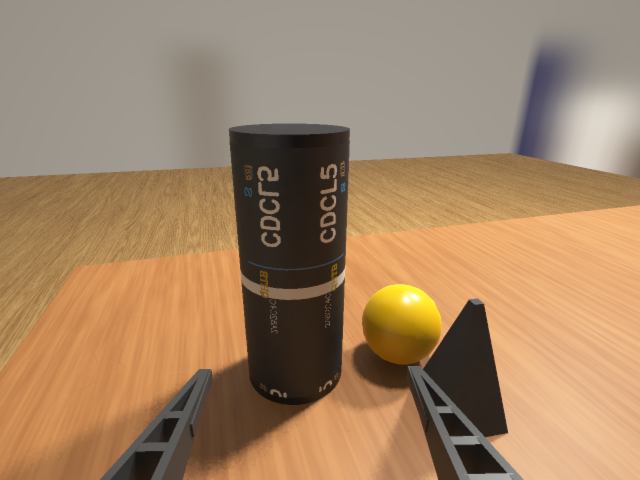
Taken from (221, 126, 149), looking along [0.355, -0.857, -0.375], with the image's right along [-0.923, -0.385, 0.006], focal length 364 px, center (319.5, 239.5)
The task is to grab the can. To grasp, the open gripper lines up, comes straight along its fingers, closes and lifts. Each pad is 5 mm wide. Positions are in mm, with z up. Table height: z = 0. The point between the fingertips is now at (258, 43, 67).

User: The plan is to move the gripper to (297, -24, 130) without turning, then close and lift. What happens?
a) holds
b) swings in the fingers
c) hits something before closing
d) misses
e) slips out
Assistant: a

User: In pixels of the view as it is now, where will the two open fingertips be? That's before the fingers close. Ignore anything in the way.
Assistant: (222, 137) and (359, 137)
